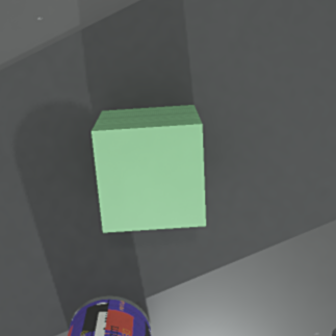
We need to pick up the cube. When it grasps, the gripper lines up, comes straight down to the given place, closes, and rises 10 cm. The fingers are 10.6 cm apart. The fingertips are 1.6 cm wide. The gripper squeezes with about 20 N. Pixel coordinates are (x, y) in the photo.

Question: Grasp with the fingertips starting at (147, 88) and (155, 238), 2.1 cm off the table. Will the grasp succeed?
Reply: Yes
